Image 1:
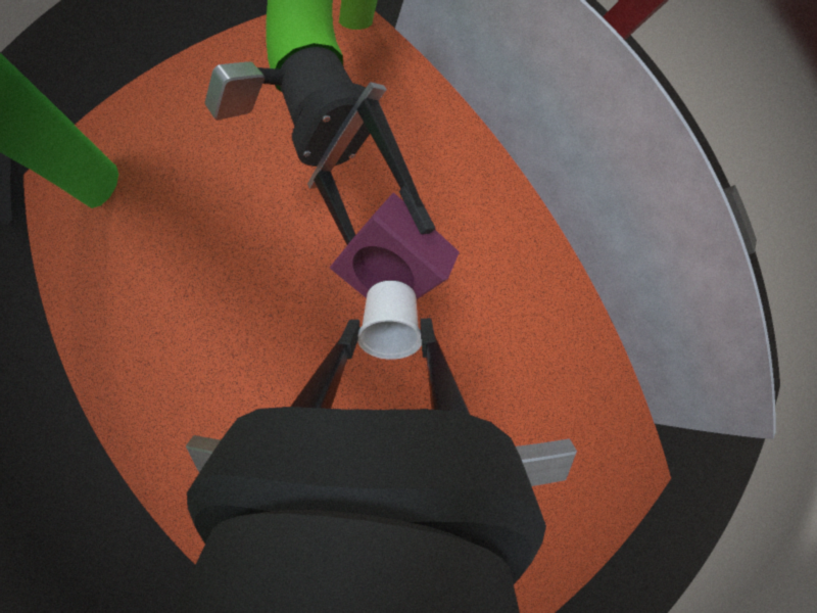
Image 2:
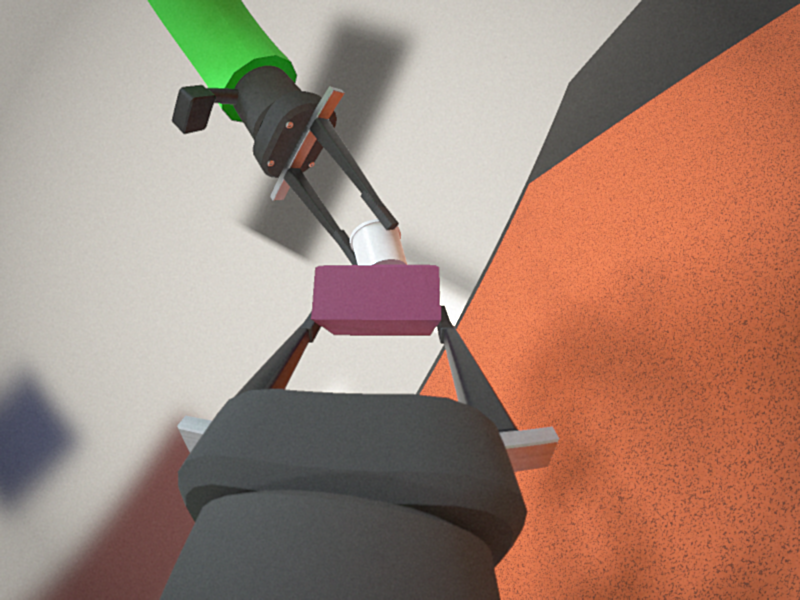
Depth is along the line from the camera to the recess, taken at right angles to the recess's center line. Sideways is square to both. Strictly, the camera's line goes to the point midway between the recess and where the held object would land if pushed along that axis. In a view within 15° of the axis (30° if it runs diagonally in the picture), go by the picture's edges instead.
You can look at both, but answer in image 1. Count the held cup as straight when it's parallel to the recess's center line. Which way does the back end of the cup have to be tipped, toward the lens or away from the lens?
Away from the lens

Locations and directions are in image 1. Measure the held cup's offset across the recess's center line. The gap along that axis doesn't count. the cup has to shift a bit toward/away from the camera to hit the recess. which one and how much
toward, 5.4 mm

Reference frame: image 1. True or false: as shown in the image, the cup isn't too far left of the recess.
True

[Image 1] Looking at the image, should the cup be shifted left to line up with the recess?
Yes

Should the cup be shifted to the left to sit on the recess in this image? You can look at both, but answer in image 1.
Yes

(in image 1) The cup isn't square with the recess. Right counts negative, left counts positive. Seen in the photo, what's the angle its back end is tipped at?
-19°

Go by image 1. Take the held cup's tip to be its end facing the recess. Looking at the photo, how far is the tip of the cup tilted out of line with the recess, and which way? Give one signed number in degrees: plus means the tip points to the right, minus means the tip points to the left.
-19°

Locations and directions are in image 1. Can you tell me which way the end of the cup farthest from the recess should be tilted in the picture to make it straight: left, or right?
Left
